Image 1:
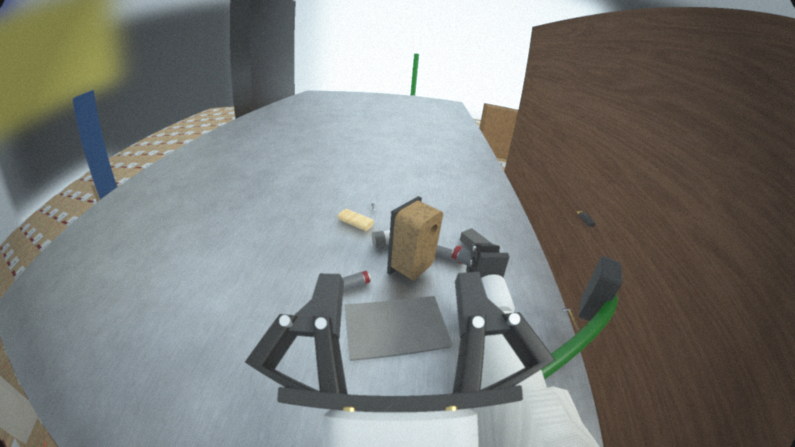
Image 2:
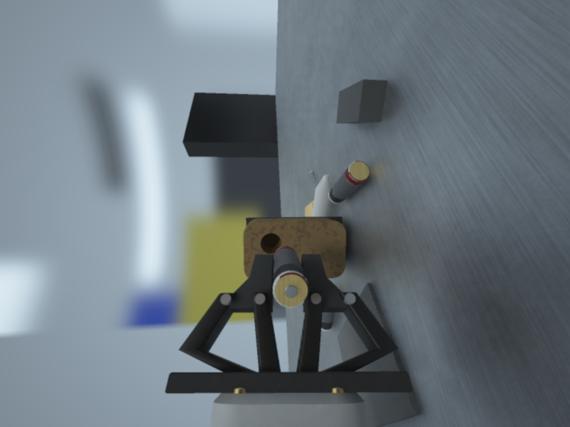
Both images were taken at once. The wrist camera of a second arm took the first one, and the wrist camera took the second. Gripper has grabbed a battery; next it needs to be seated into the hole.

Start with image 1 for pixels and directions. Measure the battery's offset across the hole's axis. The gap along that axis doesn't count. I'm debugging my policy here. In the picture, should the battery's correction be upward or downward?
Upward
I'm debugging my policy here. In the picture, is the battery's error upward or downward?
Downward
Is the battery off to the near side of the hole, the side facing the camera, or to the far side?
far
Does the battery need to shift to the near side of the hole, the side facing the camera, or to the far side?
near
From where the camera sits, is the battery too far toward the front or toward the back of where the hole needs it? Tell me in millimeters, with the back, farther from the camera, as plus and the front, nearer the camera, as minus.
+3.1 mm
